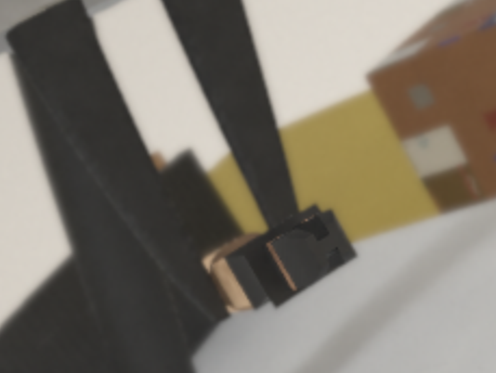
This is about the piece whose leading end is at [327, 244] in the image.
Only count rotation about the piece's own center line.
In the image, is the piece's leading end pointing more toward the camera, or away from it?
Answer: toward
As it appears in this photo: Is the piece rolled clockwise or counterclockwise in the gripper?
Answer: counterclockwise
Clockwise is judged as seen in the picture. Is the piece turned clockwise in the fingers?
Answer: no
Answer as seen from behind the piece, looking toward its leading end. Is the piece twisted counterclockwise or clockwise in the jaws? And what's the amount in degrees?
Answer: clockwise, 3°
